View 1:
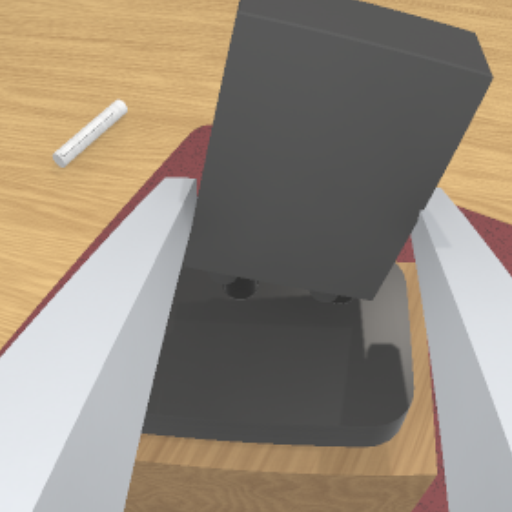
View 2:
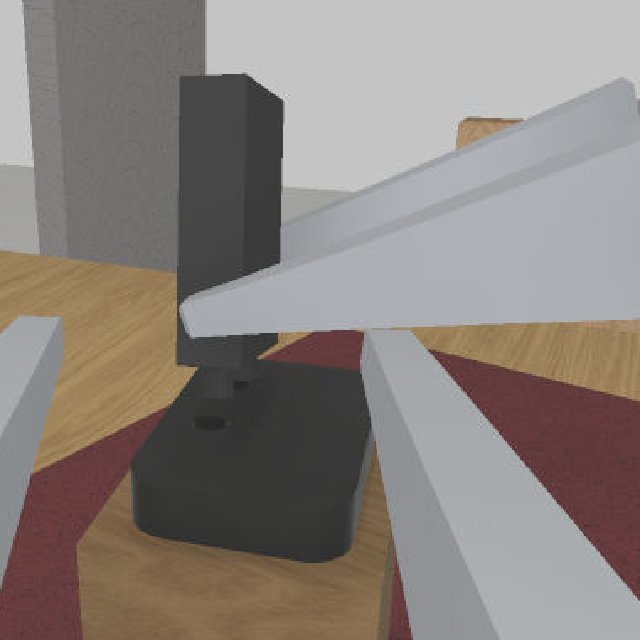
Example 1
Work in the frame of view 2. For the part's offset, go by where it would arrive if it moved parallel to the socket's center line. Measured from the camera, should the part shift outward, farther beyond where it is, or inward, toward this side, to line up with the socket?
Outward
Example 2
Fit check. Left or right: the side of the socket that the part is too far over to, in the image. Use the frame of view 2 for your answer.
Right
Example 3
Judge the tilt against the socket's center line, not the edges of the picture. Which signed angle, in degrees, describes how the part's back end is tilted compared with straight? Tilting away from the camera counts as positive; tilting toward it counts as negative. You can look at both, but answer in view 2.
+13.3°
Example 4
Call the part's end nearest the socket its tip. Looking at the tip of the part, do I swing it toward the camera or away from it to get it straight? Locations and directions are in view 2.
Away
